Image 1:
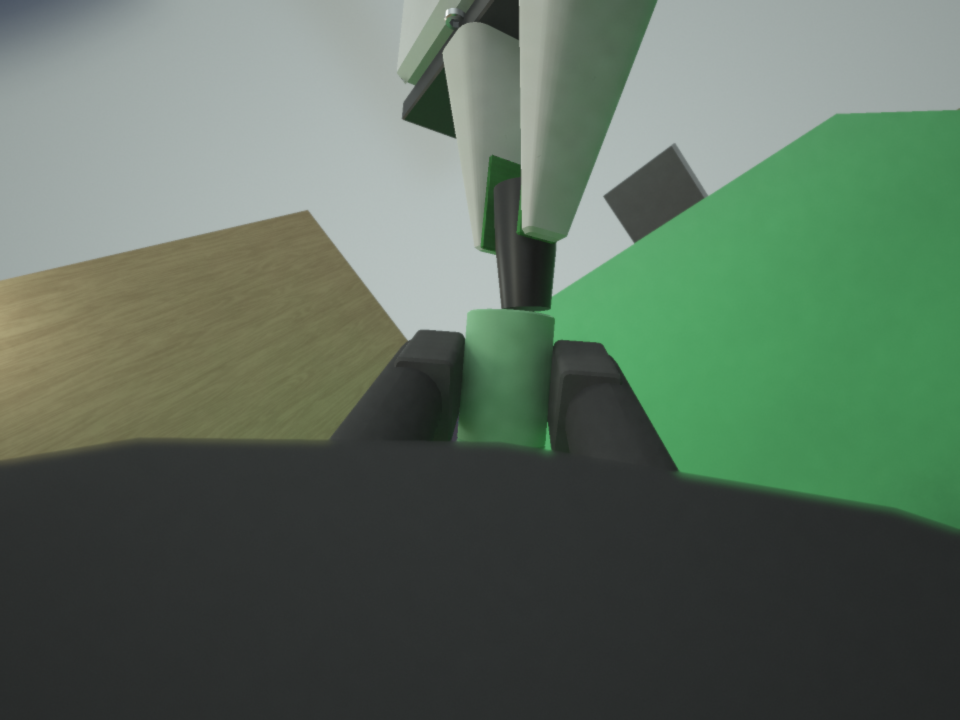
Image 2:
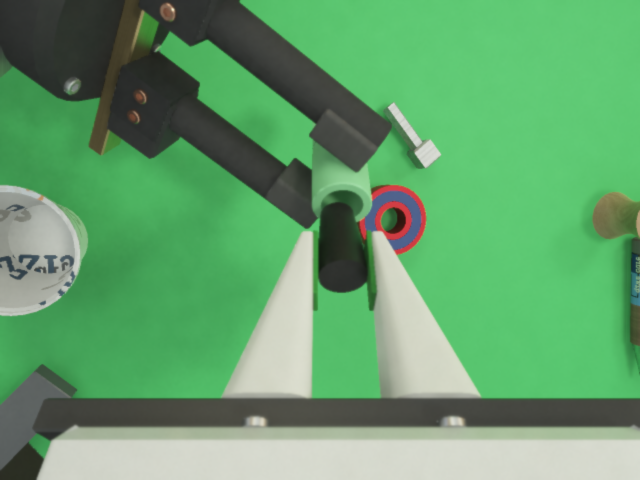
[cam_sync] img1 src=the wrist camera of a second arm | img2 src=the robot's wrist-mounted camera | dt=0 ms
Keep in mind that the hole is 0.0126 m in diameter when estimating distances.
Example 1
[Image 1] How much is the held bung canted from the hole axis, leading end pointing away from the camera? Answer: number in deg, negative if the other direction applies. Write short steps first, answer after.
Leading end at (526, 309)
10 mm back along its center line: (525, 259)
If it were straight, that would be at (529, 259)
The difference has a component of 0.1 px towards the camera
At about 1.18 px/mm, that's 0.1 / 1.18 = 0.1 mm
Its tail end leans asin(0.1 / 10) = 1° that way, so its leading end points away from the camera
Answer: 1
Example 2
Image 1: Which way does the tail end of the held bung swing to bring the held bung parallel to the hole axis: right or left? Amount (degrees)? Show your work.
Leading end at (526, 309)
10 mm back along its center line: (525, 259)
If it were straight, that would be at (529, 259)
The difference has a component of 4.0 px left
At about 4.98 px/mm, that's 4.0 / 4.98 = 0.8 mm
Its tail end leans asin(0.8 / 10) = 5° that way, so its leading end points right
Answer: Right, 5 degrees
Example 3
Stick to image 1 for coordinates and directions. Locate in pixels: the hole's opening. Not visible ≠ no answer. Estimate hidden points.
(511, 314)
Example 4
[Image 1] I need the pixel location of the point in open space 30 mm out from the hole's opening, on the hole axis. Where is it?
(522, 167)
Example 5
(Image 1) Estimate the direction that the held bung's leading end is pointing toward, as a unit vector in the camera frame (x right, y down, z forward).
[0.00, 1.00, -0.01]
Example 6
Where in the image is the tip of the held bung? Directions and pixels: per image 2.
(336, 215)
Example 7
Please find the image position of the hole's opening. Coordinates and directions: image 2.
(342, 205)
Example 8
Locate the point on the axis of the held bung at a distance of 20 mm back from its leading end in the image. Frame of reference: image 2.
(342, 265)
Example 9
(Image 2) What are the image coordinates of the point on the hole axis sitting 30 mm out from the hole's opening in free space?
(347, 290)
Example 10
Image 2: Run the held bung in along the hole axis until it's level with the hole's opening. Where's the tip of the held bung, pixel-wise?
(336, 211)
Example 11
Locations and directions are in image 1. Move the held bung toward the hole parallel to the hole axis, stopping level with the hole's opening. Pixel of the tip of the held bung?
(525, 315)
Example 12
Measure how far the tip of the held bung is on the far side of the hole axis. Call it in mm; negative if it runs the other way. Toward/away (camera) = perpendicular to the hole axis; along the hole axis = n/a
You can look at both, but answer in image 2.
2.4
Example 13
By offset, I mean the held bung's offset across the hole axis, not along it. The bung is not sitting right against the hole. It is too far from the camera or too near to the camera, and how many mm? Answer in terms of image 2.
Too far from the camera, by 2.4 mm.
